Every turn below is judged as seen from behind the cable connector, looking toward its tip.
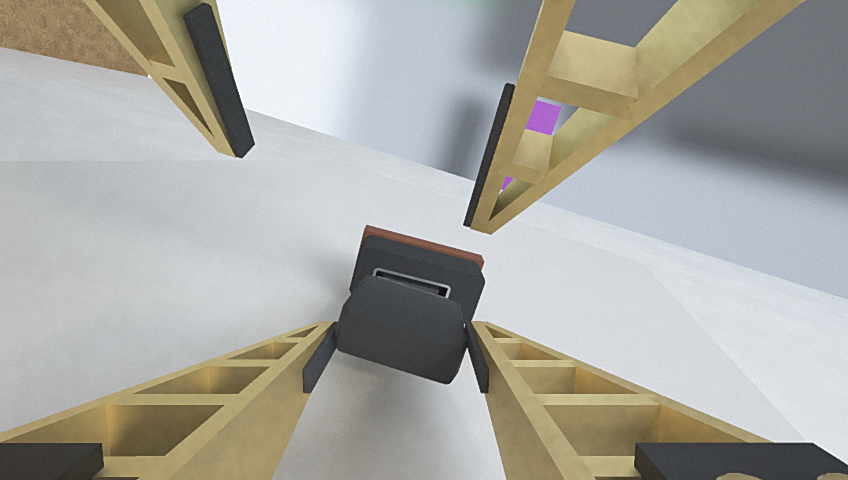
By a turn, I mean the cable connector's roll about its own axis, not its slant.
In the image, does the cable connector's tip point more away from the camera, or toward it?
Away
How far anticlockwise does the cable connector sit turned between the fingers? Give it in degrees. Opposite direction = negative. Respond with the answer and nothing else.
-17.6
